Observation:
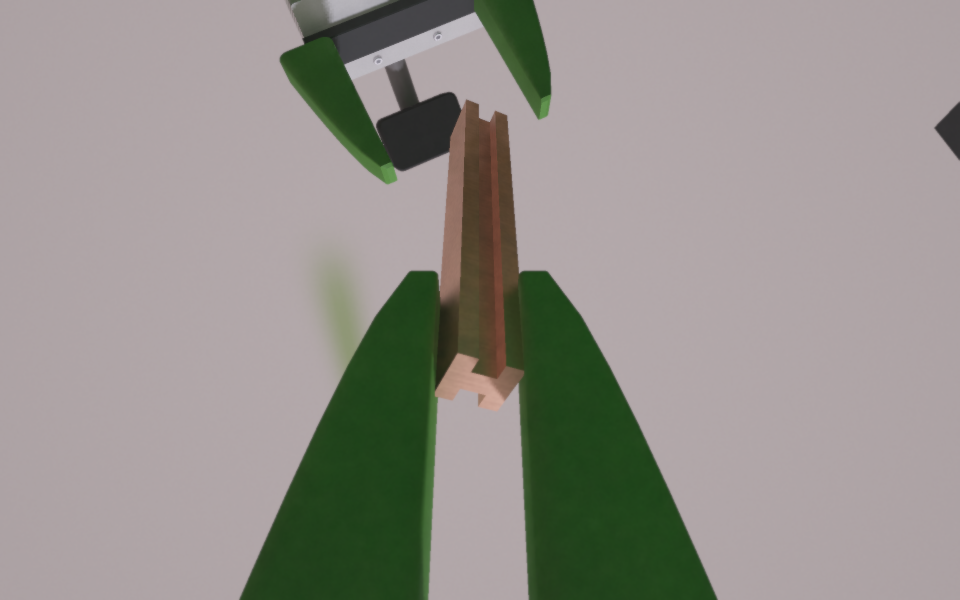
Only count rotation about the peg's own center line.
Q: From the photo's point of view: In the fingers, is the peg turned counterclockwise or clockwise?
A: clockwise
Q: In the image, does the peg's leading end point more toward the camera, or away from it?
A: away
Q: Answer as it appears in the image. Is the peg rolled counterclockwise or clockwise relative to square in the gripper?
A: clockwise
